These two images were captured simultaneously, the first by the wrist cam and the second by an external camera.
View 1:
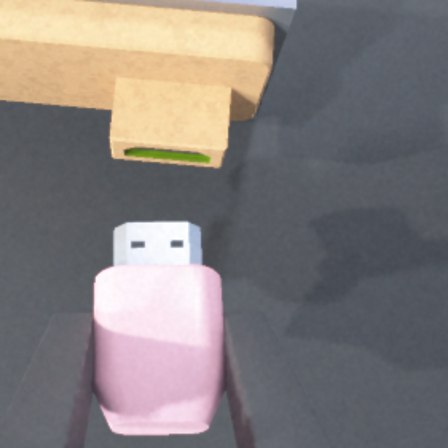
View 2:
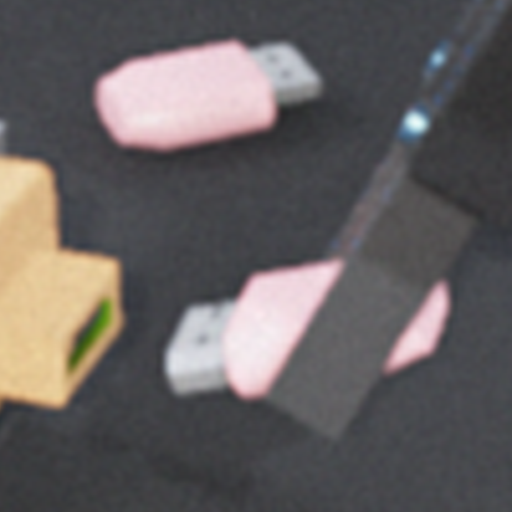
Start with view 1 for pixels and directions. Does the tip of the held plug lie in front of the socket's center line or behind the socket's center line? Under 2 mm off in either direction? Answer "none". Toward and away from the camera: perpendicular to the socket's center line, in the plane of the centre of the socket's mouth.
none

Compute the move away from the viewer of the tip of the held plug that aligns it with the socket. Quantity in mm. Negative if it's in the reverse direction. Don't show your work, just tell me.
0.5

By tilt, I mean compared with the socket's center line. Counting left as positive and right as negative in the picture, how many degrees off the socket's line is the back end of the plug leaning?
-5.2°

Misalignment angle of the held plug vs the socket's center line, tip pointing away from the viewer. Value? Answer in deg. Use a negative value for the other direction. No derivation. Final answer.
16.8

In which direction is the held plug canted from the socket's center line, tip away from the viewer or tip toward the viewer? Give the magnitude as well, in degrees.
16.8° away

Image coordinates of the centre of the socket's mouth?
[167, 154]

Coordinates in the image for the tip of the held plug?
[157, 228]

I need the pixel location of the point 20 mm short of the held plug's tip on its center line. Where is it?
[158, 342]

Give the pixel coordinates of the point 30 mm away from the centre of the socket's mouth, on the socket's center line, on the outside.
[151, 332]

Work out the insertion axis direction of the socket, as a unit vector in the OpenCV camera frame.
[0.09, -0.97, 0.24]

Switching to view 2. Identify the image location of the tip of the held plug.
[184, 347]

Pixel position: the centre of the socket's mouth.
[90, 332]

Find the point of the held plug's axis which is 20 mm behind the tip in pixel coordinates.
[331, 323]

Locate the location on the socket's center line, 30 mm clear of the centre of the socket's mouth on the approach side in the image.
[312, 370]

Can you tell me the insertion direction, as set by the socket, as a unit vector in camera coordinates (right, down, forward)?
[-0.93, -0.09, 0.35]

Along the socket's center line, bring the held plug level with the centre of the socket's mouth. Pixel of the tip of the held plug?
[88, 330]

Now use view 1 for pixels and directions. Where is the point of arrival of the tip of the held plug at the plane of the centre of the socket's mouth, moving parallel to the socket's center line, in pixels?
[164, 153]
